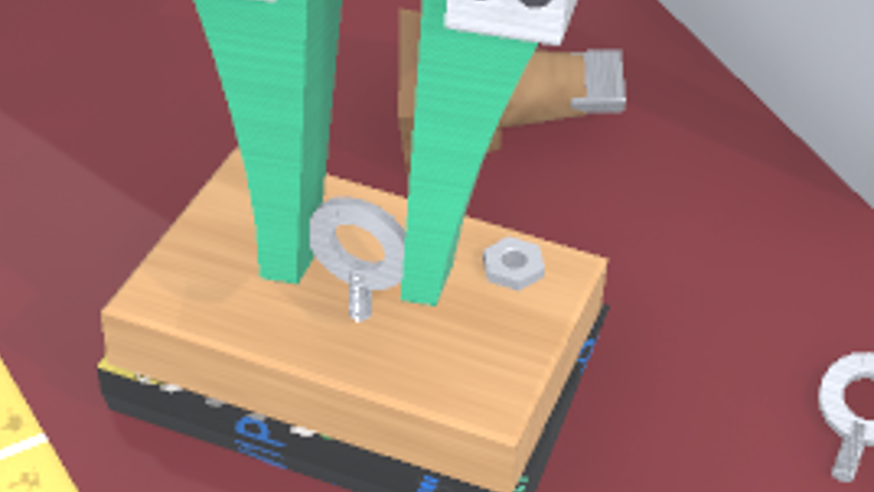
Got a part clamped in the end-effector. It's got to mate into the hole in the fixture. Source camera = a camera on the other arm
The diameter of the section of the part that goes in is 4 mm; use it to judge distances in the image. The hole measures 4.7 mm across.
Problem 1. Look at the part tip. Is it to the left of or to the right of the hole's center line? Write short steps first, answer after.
Tip at [360, 313], hole at [514, 258]
Gap along the axis ≈ 0.2 mm
Pushed straight in, it lands at [360, 313]
Its miss has a component of 151.1 px to the left
Scale that way ≈ 5.76 px/mm
Offset = 151.1 / 5.76 = 26.2 mm
Final answer: left
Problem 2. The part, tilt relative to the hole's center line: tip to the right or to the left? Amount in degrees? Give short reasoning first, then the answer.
Tip at [360, 313]
20 mm back along its center line: [360, 227]
If it were straight, that would be at [360, 227]
The difference has a component of 0.0 px to the right
At about 6.24 px/mm, that's 0.0 / 6.24 = 0.0 mm
Its rear end leans asin(0.0 / 20) = 0° that way
Final answer: 0°
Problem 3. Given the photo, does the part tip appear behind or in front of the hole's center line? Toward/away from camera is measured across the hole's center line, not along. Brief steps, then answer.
Tip at [360, 313], hole at [514, 258]
Gap along the axis ≈ 0.2 mm
Pushed straight in, it lands at [360, 313]
Its miss has a component of 60.9 px toward the viewer
Scale that way ≈ 4.05 px/mm
Offset = 60.9 / 4.05 = 15.0 mm
Final answer: in front
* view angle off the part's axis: 44°
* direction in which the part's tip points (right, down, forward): [-0.10, 0.74, 0.66]
